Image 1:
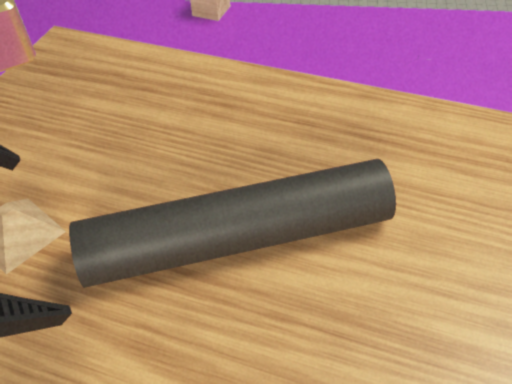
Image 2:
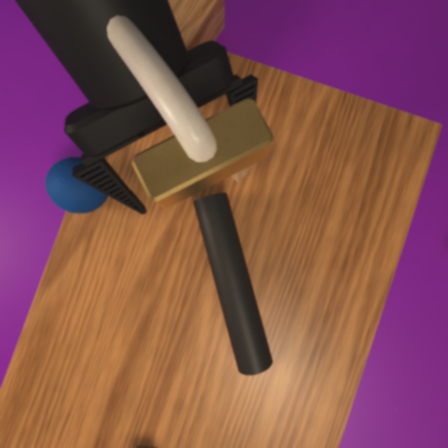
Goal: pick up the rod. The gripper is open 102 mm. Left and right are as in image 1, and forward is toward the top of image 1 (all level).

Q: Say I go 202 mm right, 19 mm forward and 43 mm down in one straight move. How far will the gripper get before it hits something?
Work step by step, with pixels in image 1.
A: Path of the gripper's tip: [37, 230] to [430, 244]
Height above the table: 52 mm to 9 mm
After 153 mm, a finger hits the rod at [282, 183].
Answer: About 153 mm
